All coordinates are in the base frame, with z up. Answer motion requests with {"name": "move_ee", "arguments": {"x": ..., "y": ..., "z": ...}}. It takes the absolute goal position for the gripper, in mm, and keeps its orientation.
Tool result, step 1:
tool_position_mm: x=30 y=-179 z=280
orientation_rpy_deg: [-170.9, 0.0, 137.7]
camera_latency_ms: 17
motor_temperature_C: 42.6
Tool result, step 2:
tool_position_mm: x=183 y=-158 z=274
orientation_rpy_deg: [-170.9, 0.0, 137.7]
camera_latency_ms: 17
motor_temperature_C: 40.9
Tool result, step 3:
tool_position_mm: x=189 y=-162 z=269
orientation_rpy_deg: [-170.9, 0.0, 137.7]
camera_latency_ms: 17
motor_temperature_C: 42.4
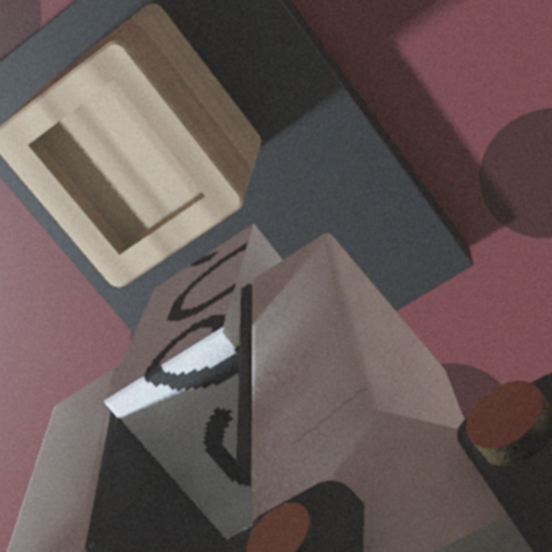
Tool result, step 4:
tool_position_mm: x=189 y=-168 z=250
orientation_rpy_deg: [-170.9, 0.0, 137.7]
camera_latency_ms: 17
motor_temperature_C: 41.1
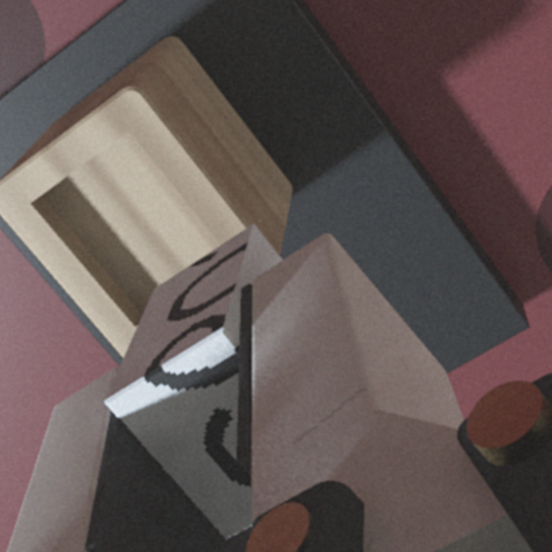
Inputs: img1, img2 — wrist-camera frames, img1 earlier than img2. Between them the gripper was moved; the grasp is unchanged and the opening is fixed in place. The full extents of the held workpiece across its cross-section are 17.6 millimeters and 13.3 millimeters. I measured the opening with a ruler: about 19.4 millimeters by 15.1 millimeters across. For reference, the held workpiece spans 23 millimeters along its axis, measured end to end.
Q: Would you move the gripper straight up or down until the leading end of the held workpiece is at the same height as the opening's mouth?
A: {"name": "move_ee", "arguments": {"x": 189, "y": -168, "z": 240}}
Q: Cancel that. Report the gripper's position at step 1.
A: x=30 y=-179 z=280
